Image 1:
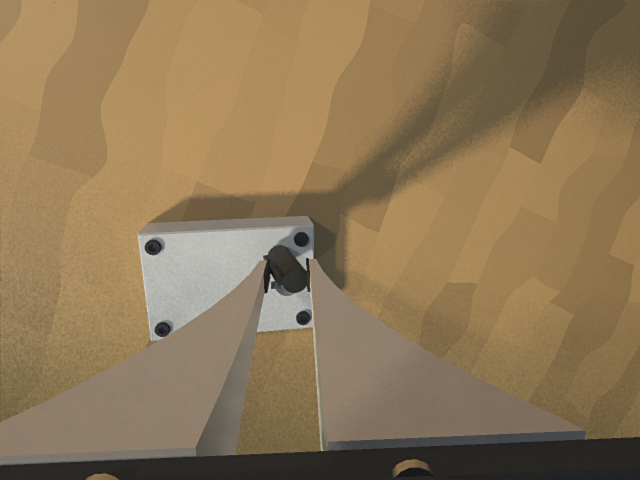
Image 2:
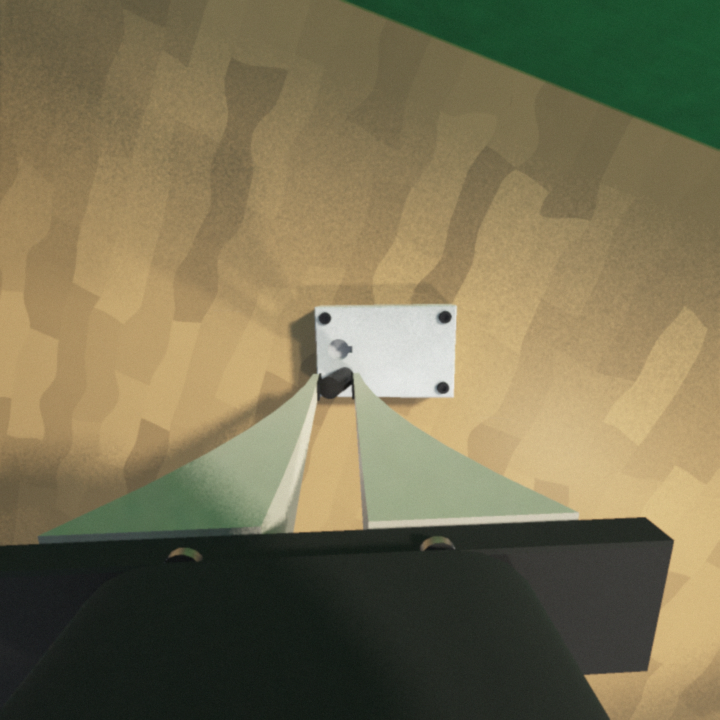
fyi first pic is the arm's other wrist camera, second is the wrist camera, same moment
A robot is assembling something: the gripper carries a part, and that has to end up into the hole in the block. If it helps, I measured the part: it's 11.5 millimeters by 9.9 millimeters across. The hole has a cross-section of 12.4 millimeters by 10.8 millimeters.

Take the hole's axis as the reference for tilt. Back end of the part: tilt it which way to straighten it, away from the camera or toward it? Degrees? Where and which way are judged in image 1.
Toward the camera, 4.5°
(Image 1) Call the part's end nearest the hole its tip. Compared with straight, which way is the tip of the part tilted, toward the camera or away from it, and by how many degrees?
Toward the camera, 4.5°
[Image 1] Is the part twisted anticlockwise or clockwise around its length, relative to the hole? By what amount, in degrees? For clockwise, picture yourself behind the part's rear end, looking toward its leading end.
0.2° anticlockwise
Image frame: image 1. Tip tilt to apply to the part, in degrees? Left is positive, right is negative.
-7.8°
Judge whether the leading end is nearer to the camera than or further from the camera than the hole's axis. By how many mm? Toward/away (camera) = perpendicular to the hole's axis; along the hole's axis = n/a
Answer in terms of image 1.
13.7 mm nearer
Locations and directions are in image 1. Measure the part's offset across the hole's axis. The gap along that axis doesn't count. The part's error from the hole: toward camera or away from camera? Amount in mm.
Toward camera, 13.7 mm.
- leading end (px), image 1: (279, 256)
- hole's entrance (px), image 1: (287, 284)
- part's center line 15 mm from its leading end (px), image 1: (288, 269)
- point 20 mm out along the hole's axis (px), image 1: (292, 302)
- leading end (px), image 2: (344, 376)
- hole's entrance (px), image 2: (338, 349)
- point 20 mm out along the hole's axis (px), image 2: (332, 356)
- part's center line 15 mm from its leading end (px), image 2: (336, 382)
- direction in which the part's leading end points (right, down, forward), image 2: [0.23, -0.14, 0.96]
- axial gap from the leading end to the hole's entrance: 3.2 mm
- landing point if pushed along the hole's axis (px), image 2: (345, 375)
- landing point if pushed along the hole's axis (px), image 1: (278, 254)
